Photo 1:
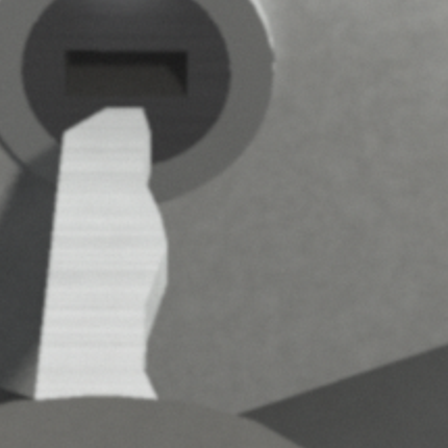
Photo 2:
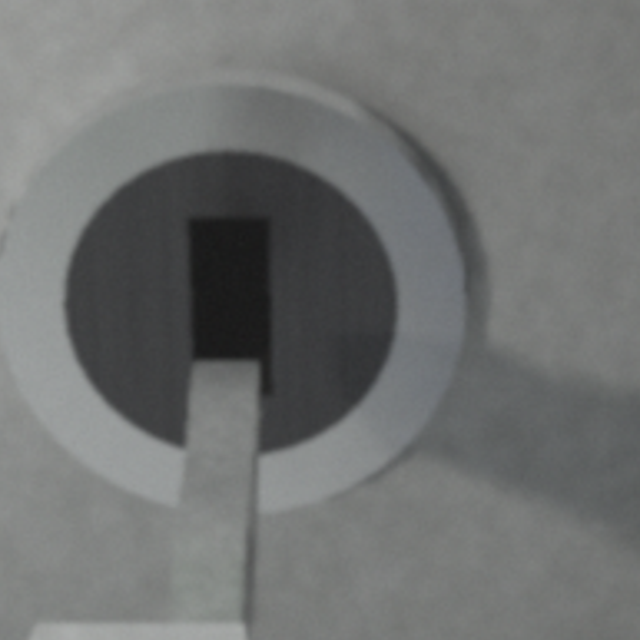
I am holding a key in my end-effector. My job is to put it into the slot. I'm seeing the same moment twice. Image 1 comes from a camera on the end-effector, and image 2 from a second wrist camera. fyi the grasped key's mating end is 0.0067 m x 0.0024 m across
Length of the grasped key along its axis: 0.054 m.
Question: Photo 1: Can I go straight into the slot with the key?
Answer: Yes. It's lined up and straight, so guide it straight in.
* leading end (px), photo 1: (125, 126)
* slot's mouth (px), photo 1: (126, 73)
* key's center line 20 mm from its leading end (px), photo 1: (111, 311)
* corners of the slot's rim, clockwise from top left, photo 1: (64, 50), (187, 50), (187, 96), (65, 96)
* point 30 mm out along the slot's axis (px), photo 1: (107, 348)
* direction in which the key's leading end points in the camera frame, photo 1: [0.01, -0.64, 0.77]
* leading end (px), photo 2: (226, 386)
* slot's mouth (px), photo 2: (230, 307)
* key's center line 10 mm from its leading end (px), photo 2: (217, 526)
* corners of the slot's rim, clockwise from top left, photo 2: (187, 217), (269, 216), (273, 395), (193, 395)
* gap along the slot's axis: 0.0065 m
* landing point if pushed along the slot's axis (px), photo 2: (232, 303)
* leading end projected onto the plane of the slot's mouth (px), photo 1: (128, 74)
